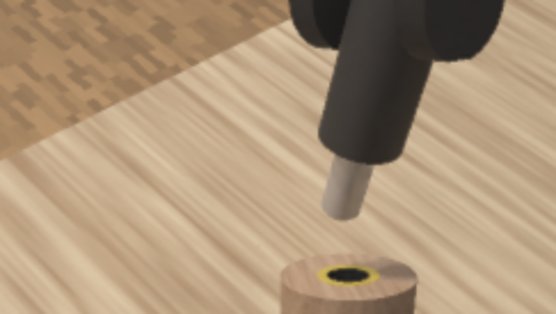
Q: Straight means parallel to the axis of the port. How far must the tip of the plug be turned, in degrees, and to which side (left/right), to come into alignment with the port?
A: 13 degrees, right
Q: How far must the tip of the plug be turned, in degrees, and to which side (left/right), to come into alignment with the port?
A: 13 degrees, right
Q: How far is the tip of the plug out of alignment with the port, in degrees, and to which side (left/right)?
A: 13 degrees, left
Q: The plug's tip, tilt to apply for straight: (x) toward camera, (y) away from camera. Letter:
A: x
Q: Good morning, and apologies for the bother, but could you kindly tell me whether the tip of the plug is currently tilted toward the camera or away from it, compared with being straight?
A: Away
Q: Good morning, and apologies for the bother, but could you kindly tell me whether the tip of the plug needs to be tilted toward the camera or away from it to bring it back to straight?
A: Toward
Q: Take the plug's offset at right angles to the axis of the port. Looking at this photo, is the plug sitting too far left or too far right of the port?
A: It's sitting too far left.
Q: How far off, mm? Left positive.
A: 1.7 mm
